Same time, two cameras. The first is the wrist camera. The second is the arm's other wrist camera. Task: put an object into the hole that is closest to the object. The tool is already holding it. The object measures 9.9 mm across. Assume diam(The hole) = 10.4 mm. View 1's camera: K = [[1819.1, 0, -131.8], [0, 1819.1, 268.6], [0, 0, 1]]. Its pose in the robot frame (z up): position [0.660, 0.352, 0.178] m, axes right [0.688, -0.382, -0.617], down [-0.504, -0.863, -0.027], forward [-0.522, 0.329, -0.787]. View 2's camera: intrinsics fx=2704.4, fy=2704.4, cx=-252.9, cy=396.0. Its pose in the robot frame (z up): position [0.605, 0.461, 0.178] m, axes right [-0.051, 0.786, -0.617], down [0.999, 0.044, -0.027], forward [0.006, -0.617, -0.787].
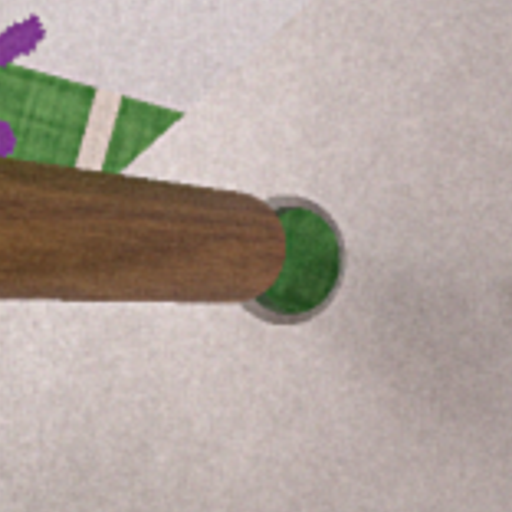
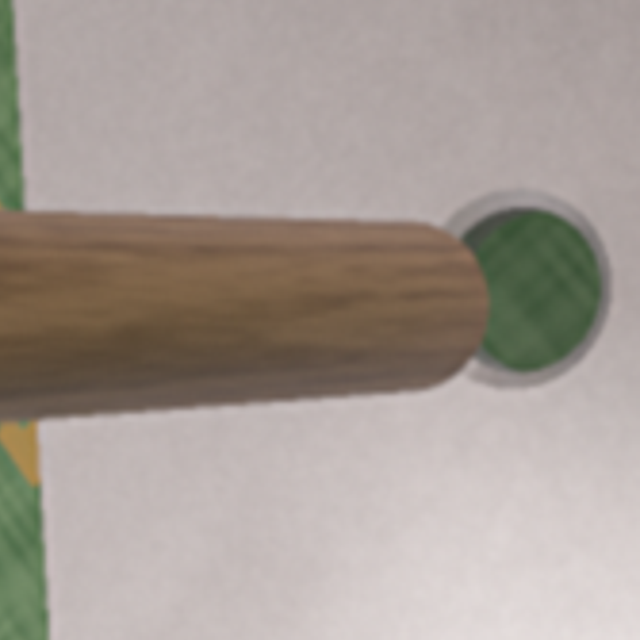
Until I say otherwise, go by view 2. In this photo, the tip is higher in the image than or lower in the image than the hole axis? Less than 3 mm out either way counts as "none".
none

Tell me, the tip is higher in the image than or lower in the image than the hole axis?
Lower

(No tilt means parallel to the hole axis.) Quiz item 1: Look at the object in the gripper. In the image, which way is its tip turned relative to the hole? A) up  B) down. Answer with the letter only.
A

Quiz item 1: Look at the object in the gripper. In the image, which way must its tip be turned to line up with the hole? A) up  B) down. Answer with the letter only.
B

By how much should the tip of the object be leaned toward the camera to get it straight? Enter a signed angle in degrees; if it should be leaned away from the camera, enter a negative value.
-2°

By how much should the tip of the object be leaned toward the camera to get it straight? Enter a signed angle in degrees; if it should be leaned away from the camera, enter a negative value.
-2°
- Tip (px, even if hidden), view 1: (234, 247)
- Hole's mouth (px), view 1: (284, 260)
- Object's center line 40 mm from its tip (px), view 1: (15, 229)
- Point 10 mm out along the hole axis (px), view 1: (236, 256)
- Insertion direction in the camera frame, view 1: [0.62, 0.03, 0.79]
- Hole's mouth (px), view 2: (513, 289)
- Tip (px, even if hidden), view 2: (413, 306)
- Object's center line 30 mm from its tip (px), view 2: (130, 313)
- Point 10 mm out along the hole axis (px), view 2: (446, 279)
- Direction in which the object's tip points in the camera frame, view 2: [0.65, -0.04, 0.76]
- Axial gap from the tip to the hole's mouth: 13.7 mm
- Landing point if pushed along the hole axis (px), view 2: (507, 318)
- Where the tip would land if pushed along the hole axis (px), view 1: (301, 252)

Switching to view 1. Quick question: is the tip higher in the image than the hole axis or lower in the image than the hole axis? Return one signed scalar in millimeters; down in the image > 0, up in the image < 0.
-0.8

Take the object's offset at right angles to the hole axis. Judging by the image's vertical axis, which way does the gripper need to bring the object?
Down
